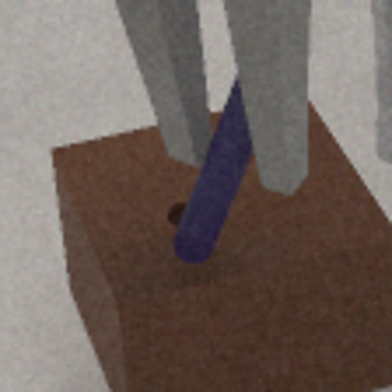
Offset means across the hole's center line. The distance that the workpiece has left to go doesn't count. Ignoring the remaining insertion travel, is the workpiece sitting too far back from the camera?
No.
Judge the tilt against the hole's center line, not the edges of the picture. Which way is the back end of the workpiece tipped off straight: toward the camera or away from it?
The back end is tipped toward the camera.
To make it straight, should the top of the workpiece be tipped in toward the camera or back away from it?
It should be tipped 19 degrees back away from the camera.
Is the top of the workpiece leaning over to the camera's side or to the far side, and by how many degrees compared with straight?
To the camera's side, 19 degrees.
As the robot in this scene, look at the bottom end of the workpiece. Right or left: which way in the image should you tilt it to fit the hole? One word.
right
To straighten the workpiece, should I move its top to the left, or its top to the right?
Top to the left
